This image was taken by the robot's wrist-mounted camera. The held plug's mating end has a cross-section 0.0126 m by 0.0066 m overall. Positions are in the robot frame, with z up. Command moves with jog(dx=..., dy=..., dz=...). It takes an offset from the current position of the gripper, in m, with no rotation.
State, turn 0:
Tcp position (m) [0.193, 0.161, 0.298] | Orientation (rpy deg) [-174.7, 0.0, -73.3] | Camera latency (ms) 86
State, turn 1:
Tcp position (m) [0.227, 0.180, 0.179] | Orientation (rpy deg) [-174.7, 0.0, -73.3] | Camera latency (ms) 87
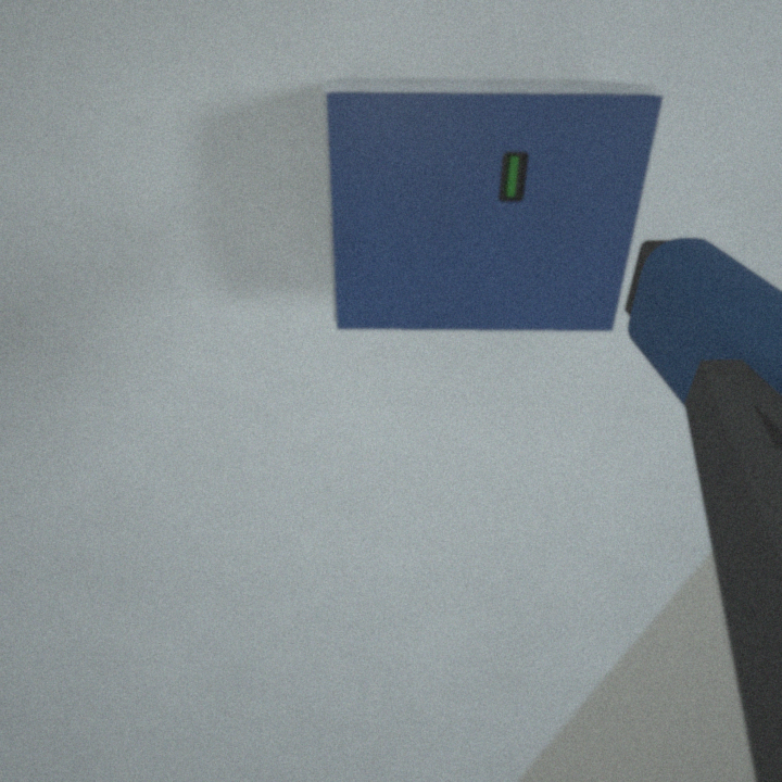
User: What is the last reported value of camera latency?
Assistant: 87 ms

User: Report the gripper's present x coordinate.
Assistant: 0.227

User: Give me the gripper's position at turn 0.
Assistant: [0.193, 0.161, 0.298]
